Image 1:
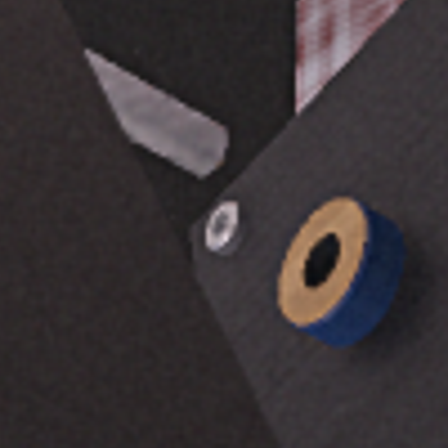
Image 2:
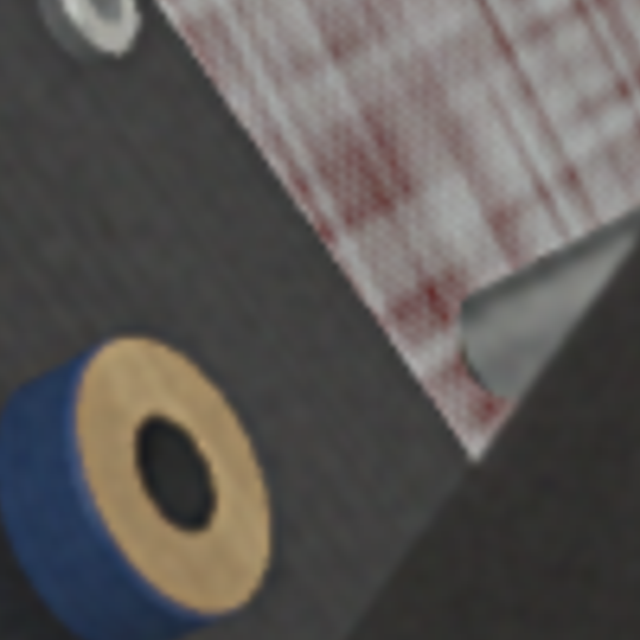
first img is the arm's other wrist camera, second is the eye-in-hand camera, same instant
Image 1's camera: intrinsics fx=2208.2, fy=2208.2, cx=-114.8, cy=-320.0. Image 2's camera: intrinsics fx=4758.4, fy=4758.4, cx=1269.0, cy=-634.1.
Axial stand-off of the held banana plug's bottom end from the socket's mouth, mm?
11 mm
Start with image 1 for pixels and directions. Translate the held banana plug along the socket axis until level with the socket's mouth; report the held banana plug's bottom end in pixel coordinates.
(333, 220)
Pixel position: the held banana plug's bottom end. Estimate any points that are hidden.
(217, 154)
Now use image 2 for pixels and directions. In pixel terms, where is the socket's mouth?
(174, 474)
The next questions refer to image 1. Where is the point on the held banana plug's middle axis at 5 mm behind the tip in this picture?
(161, 123)
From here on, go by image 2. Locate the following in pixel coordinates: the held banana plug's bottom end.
(481, 353)
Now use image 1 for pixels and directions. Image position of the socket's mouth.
(321, 261)
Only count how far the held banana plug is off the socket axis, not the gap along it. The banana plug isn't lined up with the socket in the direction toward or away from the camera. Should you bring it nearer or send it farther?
Nearer
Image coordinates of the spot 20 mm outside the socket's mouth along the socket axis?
(98, 137)
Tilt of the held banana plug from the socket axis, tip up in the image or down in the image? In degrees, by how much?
0°
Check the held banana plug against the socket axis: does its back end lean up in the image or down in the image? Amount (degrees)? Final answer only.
0°
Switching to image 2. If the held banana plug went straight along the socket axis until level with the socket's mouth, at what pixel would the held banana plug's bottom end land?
(232, 481)
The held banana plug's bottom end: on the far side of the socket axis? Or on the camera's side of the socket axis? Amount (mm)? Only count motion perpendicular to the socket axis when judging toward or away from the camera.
far side, 3 mm
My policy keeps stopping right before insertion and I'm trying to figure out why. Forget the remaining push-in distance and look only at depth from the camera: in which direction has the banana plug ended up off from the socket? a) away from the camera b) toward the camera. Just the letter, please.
a
